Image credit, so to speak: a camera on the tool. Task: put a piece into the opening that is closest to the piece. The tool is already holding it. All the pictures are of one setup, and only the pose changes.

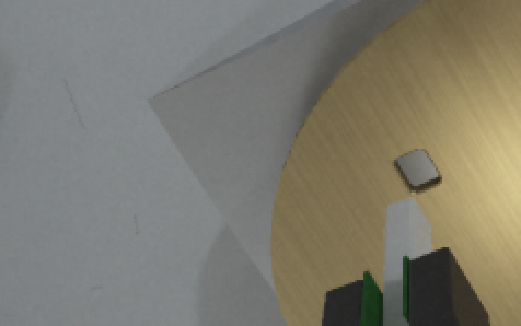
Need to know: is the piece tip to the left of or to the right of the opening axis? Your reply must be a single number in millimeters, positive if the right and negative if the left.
-1.9

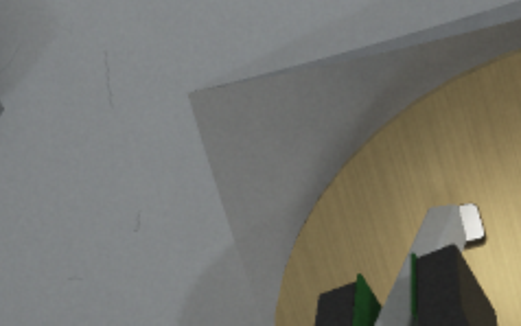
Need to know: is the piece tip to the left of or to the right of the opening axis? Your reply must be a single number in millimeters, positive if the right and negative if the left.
-2.7

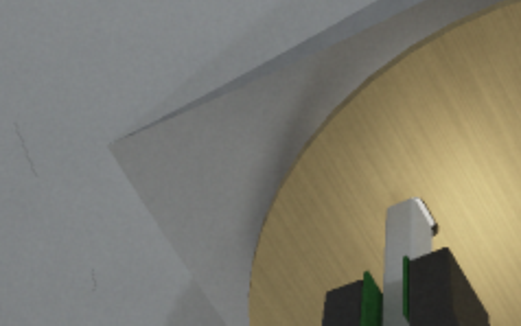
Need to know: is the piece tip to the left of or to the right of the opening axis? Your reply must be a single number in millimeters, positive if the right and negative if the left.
-0.5

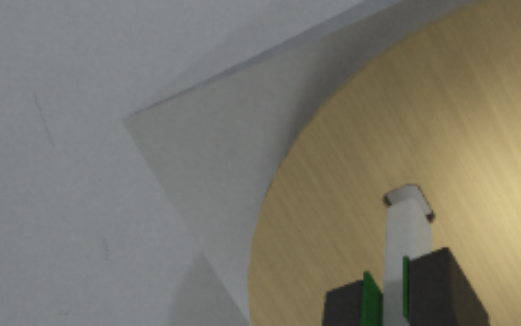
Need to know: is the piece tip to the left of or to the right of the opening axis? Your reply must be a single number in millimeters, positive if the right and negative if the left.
0.0

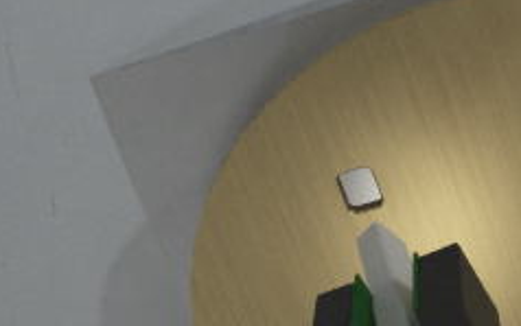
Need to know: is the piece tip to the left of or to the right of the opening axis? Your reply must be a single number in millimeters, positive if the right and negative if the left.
3.3

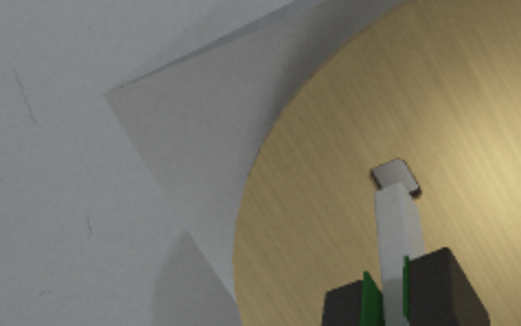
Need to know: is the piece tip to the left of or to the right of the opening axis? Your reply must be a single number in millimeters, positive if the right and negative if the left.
0.0

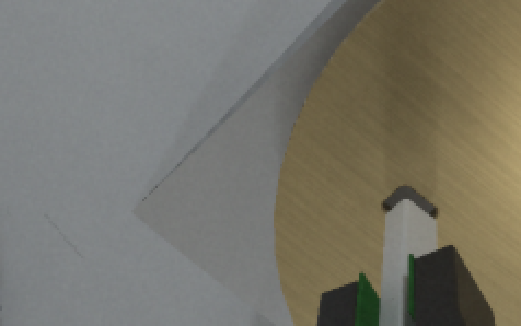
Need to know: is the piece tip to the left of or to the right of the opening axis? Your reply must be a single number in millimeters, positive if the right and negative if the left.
0.2

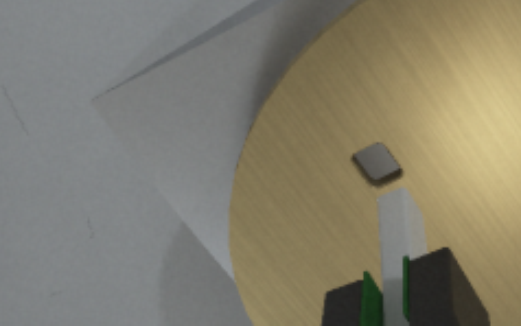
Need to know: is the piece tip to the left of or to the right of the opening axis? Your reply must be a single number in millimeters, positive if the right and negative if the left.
3.4
